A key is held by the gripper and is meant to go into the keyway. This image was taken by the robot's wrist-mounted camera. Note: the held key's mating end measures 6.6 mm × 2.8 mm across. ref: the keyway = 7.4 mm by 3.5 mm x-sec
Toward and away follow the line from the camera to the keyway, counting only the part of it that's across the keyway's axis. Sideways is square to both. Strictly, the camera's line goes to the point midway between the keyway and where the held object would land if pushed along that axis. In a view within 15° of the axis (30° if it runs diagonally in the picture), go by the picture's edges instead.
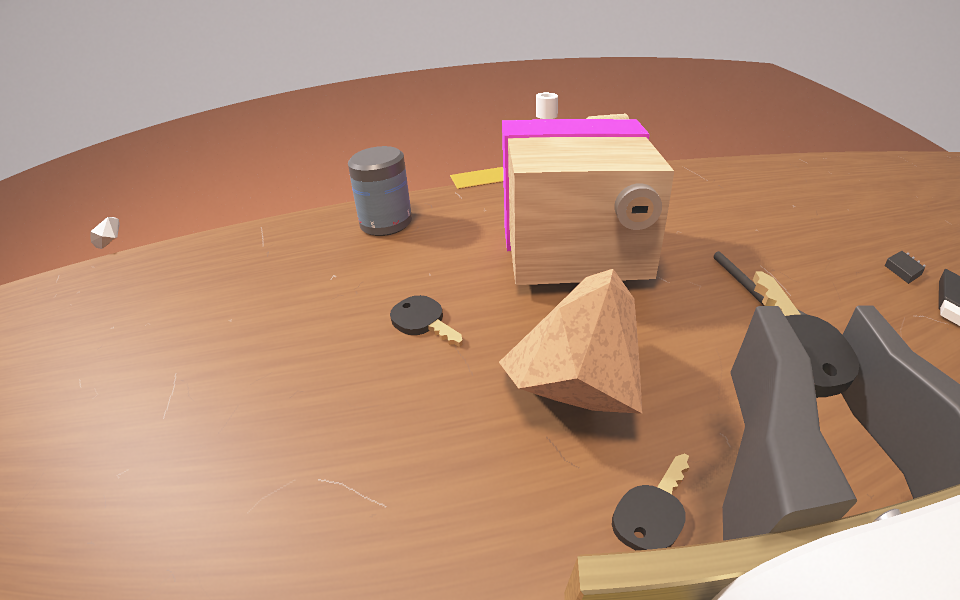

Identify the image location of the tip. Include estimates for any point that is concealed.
(757, 275)

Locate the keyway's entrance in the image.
(639, 209)

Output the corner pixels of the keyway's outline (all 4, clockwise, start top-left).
(632, 206), (648, 206), (647, 213), (631, 213)

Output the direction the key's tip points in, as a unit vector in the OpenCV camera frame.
[-0.09, -0.64, 0.77]

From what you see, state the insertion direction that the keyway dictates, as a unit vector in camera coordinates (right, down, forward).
[-0.02, -0.62, 0.79]

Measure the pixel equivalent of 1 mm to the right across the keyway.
2.3

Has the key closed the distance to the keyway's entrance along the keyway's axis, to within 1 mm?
No

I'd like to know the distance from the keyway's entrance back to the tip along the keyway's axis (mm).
87.9 mm

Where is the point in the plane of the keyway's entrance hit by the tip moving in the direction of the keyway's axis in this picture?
(659, 149)

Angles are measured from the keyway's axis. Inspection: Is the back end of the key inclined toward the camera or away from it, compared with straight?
The back end is inclined 4° away from the camera.

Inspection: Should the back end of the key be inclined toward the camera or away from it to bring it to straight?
The back end should be inclined 4° toward the camera.

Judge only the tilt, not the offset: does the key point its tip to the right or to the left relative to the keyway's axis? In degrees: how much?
Left, 2°

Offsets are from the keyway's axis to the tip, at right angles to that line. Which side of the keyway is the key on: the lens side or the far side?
the lens side
